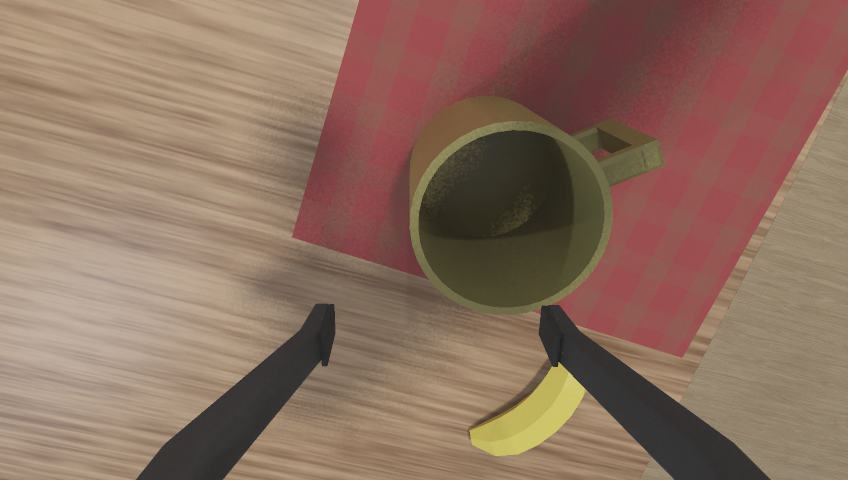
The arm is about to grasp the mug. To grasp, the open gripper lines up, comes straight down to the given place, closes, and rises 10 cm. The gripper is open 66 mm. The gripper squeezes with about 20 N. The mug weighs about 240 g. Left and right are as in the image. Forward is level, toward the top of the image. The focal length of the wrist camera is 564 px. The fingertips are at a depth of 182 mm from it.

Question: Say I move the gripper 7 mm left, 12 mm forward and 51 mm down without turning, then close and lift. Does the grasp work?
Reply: No

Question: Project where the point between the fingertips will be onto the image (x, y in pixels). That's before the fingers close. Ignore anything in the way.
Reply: (414, 231)

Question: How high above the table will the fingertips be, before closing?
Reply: 98 mm

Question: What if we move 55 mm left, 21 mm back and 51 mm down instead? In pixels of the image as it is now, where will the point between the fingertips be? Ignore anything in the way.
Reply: (299, 307)

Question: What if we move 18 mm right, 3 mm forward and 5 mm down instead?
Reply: (492, 301)
